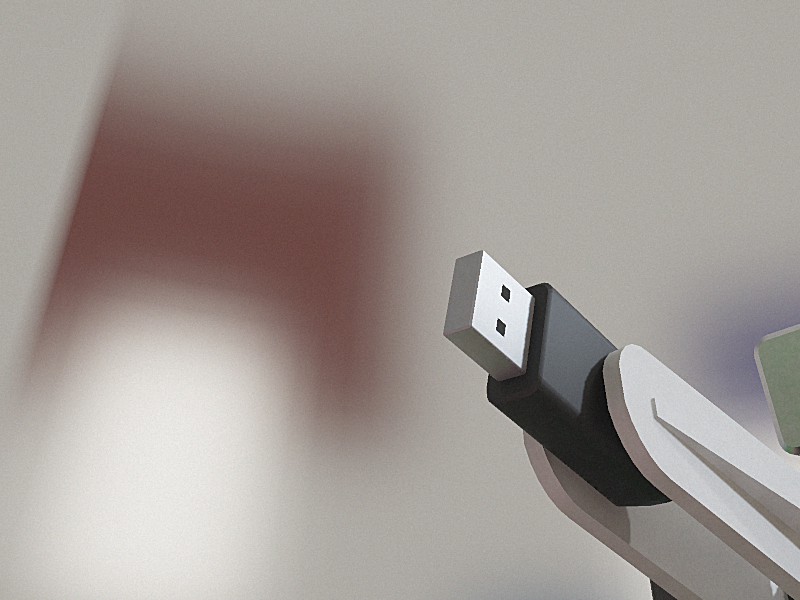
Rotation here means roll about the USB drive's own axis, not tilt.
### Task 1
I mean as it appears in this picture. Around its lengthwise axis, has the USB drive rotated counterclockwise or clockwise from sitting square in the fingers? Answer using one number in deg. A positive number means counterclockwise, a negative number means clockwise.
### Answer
-10
